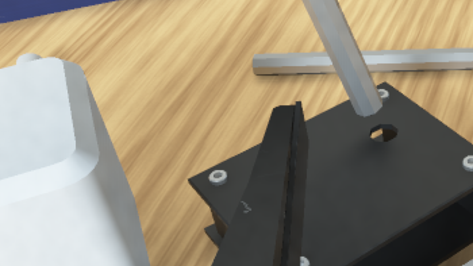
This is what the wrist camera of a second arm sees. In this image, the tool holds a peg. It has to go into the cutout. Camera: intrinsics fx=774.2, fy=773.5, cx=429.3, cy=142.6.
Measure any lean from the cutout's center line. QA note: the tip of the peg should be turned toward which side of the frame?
Left
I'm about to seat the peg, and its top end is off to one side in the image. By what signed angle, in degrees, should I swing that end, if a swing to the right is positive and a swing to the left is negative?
15°
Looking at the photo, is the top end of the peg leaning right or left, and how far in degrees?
Left, 15°
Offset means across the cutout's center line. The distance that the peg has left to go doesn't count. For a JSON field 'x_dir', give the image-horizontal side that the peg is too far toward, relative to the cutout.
left
